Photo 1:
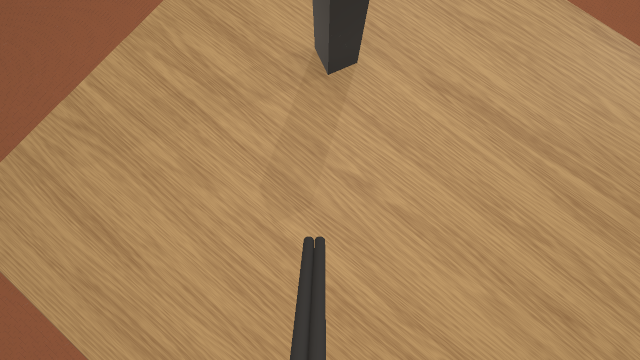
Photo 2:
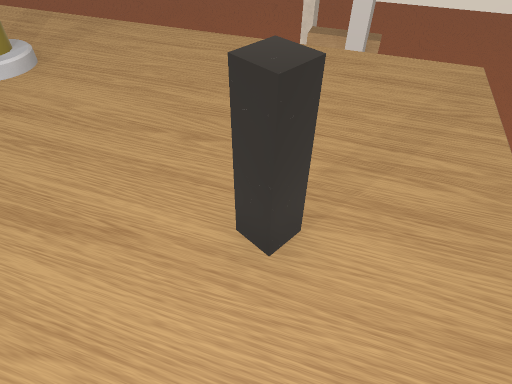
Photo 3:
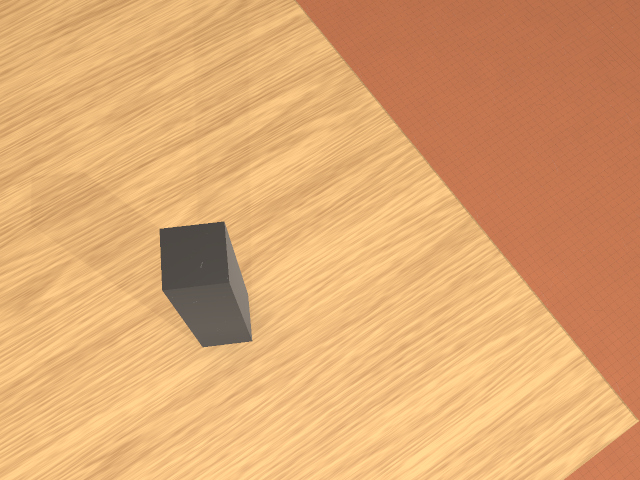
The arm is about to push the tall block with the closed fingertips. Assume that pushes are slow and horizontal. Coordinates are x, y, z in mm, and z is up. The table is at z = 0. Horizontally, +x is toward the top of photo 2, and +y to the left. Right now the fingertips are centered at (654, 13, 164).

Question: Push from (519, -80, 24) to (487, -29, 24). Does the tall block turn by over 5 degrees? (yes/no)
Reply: yes
